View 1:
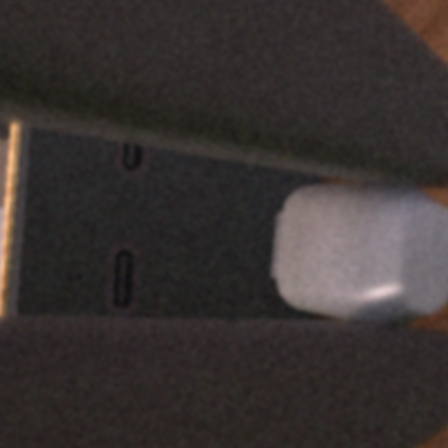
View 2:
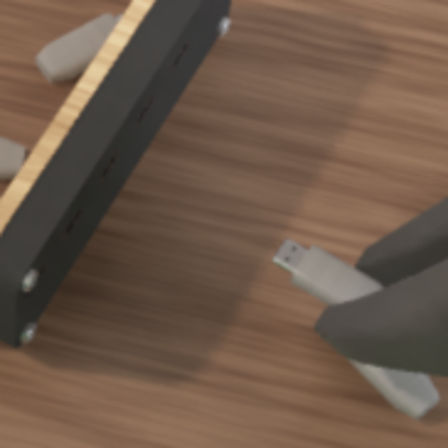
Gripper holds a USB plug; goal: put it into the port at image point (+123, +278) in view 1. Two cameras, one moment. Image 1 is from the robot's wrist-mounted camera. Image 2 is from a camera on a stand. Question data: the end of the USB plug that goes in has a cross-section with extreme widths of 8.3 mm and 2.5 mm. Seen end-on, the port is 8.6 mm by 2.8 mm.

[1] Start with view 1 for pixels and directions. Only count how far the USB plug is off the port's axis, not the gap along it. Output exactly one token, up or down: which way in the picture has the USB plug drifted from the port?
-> up

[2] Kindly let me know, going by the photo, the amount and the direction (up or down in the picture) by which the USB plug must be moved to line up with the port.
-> Down, 3.1 mm

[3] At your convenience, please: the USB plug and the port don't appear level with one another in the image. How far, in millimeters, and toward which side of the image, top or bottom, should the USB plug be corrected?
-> Toward the bottom, 3.1 mm

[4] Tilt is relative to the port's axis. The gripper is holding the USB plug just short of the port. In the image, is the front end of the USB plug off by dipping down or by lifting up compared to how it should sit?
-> up

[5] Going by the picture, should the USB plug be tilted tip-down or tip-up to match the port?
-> tip-down

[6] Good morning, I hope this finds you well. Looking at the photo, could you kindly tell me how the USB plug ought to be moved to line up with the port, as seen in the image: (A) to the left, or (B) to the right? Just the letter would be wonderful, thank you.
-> A

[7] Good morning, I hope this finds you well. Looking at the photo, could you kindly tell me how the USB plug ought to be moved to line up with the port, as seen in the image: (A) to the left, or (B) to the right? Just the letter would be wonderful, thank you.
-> A
